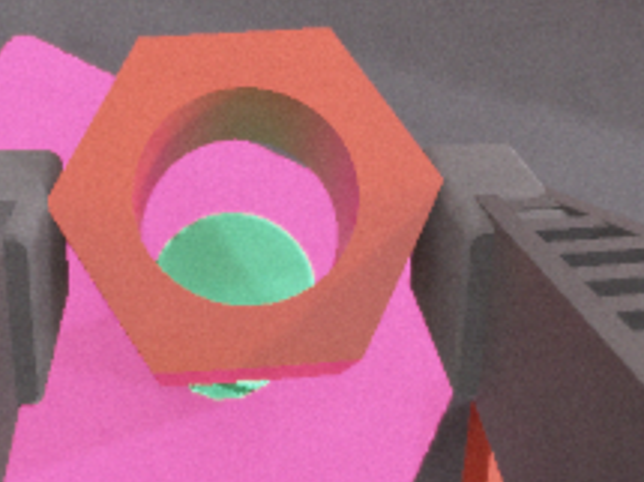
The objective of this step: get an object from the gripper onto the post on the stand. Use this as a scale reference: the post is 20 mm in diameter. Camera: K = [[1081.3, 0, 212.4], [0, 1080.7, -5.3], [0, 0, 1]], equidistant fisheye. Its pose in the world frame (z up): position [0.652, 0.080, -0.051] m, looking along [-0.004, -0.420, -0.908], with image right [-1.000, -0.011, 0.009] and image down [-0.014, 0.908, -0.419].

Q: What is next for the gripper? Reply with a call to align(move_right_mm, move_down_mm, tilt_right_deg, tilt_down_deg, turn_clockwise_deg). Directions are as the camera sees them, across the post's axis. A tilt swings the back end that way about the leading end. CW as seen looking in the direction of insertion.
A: align(-0.5, 4.8, 0, 0, 0)
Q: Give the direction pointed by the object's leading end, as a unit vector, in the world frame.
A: [0.00, 0.00, -1.00]
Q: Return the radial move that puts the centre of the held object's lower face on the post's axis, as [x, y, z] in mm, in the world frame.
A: [0.5, 4.8, 0.0]
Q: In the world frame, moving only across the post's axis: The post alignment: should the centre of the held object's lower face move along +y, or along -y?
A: +y
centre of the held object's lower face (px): (240, 232)
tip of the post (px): (232, 291)
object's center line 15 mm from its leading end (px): (245, 198)
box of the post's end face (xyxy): [153, 215, 311, 369]
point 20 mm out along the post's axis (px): (238, 259)
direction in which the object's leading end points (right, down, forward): [-0.01, 0.42, 0.91]
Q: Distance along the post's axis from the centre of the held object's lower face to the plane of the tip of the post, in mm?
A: Unclear from nearly end-on: about 0 to 12 mm. A side view would help.
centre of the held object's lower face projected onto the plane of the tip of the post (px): (237, 251)
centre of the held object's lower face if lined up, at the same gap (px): (235, 276)
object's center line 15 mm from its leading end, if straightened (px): (245, 198)
